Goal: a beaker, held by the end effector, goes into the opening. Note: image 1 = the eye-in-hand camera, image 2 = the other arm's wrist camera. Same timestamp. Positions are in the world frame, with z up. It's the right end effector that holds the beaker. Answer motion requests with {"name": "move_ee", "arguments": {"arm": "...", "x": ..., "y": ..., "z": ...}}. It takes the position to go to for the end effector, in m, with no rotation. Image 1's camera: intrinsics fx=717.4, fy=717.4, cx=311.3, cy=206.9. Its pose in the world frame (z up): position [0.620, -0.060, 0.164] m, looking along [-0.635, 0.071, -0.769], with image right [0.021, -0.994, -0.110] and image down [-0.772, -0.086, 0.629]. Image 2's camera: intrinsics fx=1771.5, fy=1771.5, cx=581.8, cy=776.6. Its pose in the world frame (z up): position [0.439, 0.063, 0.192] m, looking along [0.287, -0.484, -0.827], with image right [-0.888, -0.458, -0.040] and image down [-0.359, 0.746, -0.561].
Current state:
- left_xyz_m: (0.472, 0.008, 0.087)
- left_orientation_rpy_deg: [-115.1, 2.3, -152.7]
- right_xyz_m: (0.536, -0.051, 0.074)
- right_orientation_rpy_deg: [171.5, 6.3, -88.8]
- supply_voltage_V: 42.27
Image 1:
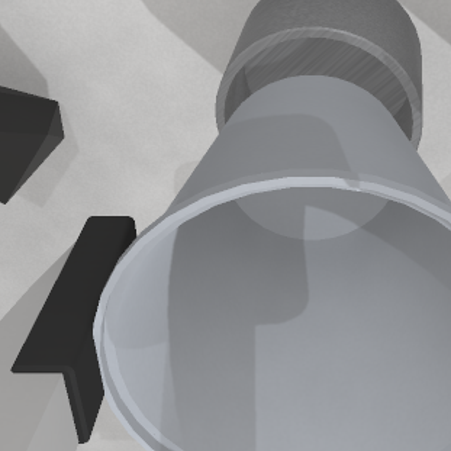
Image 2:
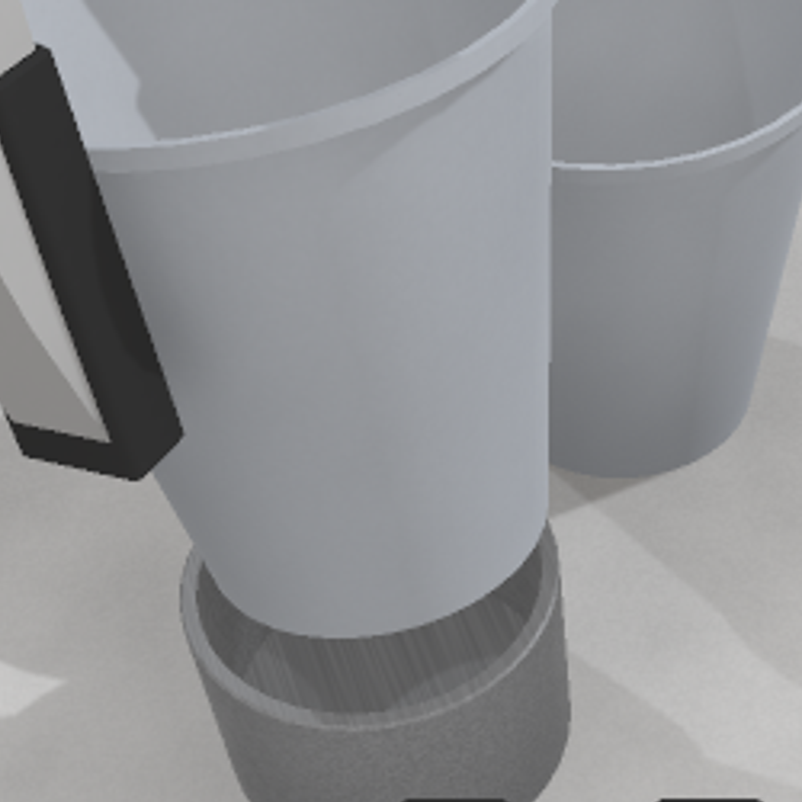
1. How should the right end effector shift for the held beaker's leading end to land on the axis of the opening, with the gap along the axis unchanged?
{"name": "move_ee", "arguments": {"arm": "right", "x": 0.539, "y": -0.051, "z": 0.074}}
